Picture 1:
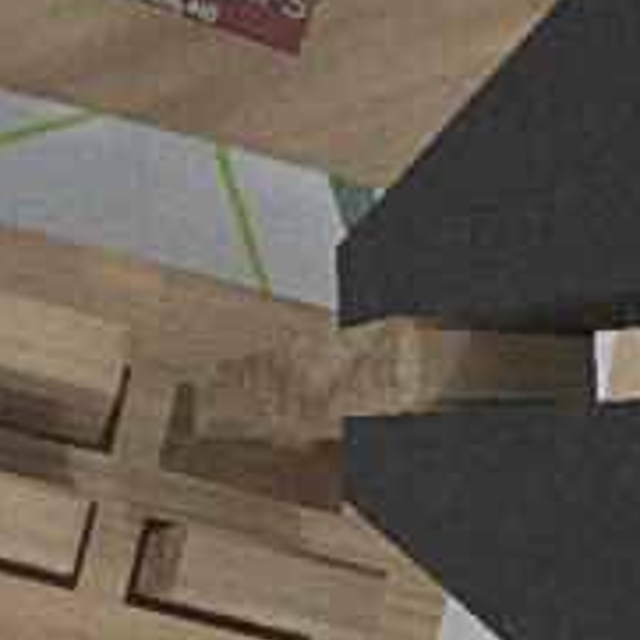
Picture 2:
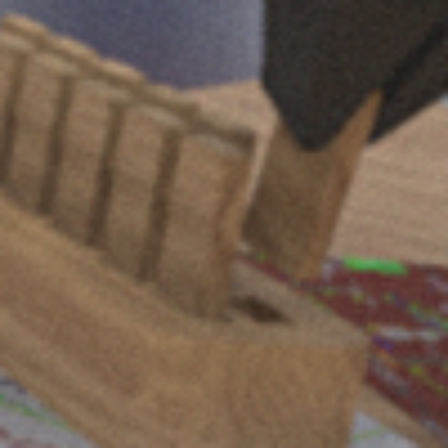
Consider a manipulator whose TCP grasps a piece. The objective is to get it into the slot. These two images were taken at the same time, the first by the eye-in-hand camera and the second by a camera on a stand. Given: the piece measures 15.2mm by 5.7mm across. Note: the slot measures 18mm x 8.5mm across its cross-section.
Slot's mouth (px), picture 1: (260, 448)
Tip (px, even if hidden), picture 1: (272, 404)
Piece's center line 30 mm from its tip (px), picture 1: (456, 375)
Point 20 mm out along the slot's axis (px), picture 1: (303, 423)
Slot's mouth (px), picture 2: (256, 309)
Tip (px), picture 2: (276, 261)
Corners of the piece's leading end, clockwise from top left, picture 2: (243, 242), (260, 240), (310, 279), (293, 281)
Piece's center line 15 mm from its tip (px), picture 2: (302, 184)
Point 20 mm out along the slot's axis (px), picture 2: (277, 196)
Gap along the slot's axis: 8 mm
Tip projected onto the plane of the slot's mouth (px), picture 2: (267, 308)
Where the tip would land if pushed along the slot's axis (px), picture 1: (256, 416)
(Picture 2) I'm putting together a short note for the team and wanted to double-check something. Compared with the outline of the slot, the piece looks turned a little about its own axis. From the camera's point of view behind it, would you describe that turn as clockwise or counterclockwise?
Counterclockwise
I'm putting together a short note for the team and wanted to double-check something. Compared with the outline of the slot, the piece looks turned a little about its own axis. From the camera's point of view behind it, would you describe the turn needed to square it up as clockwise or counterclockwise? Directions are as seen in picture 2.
Clockwise
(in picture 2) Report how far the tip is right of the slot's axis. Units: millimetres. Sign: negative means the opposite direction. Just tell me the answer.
2
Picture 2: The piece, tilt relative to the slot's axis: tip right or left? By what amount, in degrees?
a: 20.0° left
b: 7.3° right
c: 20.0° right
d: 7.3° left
d
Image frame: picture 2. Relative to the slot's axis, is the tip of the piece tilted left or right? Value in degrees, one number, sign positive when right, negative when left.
-7.3
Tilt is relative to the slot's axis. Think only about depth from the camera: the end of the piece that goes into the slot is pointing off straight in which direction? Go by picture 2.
Away from the camera
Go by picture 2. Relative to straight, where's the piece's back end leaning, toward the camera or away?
It's leaning toward the camera.
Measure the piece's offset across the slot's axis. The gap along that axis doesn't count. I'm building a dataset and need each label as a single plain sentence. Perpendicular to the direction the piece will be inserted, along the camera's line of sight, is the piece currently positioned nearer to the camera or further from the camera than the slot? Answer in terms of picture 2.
It is positioned further from the camera.
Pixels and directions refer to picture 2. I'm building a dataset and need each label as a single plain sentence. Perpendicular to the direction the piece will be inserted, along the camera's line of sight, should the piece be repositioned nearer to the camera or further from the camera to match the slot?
It should be repositioned nearer to the camera.
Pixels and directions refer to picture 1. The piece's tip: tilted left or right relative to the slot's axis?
Left
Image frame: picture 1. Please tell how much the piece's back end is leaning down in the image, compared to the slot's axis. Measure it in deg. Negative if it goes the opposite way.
3.4
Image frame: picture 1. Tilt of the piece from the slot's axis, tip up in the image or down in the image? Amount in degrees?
Up, 3.4°
